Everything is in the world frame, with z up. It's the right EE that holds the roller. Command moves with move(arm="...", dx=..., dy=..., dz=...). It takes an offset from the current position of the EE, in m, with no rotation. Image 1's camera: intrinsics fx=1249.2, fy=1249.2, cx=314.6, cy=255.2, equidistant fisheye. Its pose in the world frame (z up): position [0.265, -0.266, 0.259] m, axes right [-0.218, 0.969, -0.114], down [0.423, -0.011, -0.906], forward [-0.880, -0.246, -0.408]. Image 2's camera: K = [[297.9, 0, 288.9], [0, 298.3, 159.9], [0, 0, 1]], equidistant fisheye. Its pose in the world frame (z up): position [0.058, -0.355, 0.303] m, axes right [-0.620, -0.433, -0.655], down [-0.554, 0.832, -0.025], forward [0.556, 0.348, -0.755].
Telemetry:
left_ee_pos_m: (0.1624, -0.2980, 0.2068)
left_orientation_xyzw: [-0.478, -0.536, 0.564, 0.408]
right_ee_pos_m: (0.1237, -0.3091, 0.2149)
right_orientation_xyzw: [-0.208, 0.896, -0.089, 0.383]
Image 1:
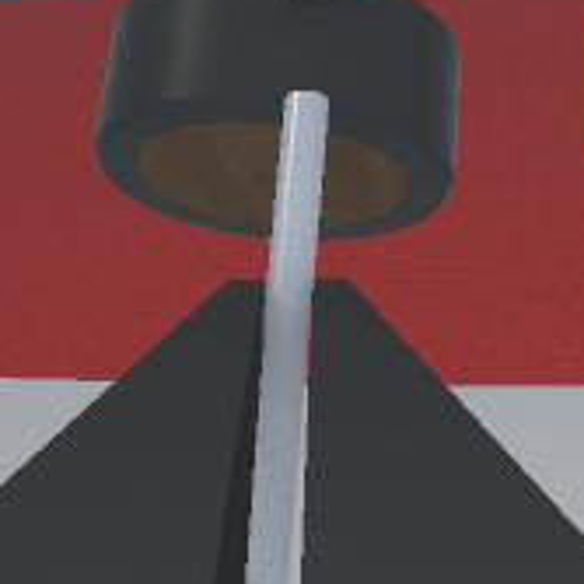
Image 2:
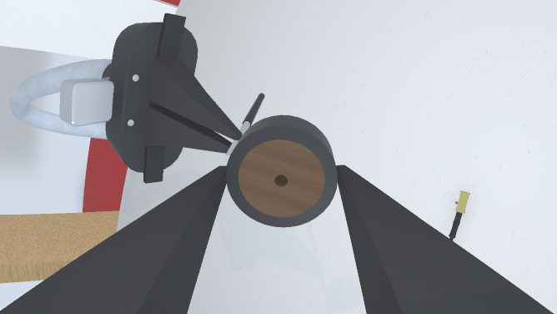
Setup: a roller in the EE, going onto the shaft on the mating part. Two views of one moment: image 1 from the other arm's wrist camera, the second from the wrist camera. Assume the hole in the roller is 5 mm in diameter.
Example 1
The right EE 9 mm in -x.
move(arm="right", dx=-0.0090, dy=0.0000, dz=0.0000)
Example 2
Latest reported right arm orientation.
[-0.208, 0.896, -0.089, 0.383]
